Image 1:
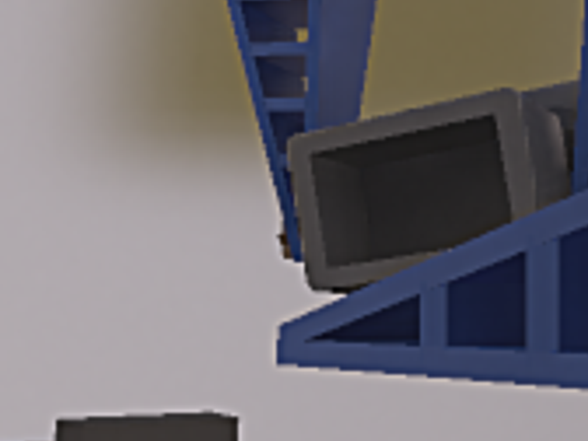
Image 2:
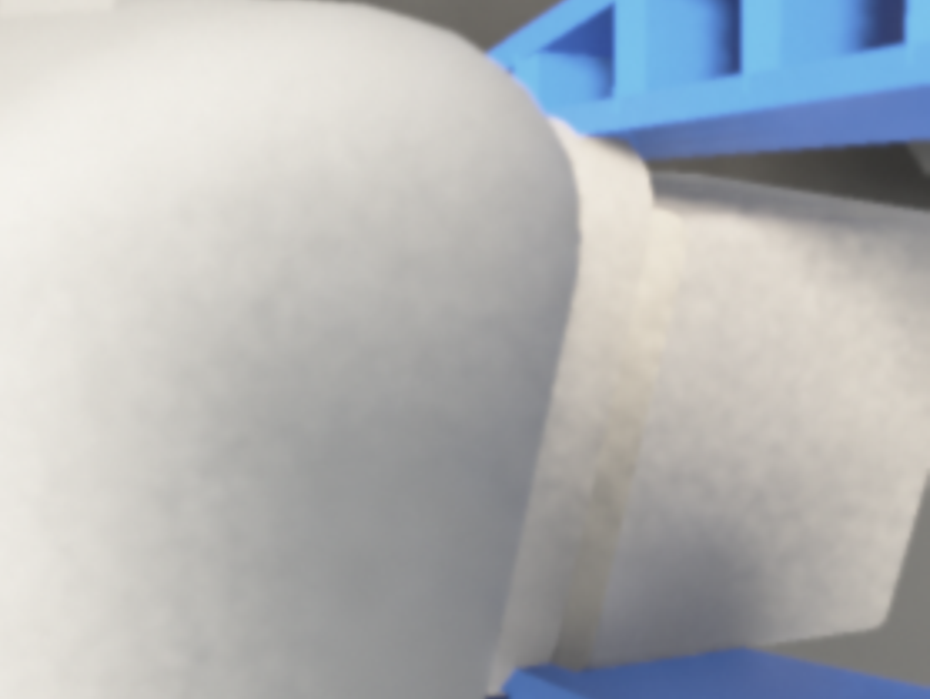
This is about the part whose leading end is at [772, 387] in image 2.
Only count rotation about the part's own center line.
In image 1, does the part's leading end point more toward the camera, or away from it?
Toward
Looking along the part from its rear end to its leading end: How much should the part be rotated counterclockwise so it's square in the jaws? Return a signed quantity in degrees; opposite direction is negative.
13
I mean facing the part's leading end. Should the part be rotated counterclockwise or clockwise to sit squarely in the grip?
Clockwise
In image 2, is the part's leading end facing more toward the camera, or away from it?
Away
